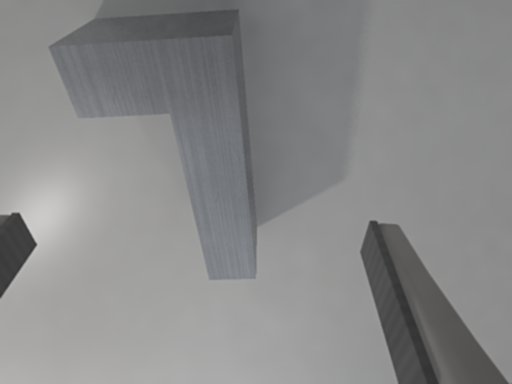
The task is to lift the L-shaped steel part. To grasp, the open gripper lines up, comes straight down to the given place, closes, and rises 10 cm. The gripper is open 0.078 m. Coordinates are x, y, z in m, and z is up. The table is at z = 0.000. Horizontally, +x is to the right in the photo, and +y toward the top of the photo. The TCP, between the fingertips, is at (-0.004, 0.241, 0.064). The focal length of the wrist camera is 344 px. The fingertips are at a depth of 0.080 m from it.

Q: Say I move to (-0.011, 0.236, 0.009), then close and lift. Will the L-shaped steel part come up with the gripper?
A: Yes.

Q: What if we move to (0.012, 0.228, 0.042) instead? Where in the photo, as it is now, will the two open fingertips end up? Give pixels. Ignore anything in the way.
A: (136, 208) and (390, 213)

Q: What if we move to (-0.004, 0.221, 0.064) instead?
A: (59, 280) and (349, 287)
